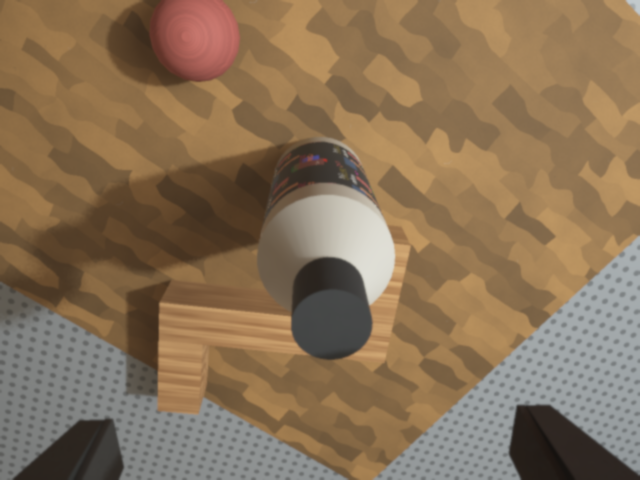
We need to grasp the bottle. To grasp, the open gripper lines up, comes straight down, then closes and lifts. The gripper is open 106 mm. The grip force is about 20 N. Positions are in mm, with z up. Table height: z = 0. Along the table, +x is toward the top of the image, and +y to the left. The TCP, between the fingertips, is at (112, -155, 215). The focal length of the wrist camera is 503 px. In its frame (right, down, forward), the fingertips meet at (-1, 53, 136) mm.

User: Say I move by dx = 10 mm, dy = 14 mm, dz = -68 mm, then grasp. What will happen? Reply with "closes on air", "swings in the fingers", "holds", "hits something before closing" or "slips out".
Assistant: holds
